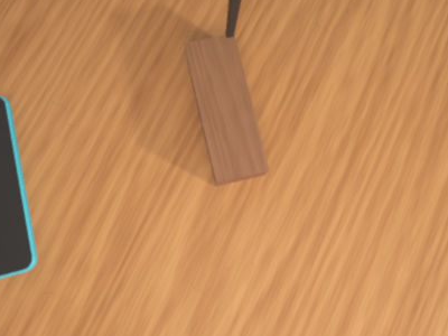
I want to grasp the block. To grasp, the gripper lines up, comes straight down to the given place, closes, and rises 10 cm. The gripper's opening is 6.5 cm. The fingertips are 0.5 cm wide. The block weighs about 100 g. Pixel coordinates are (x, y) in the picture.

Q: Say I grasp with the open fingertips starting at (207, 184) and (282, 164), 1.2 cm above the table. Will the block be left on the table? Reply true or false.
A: false
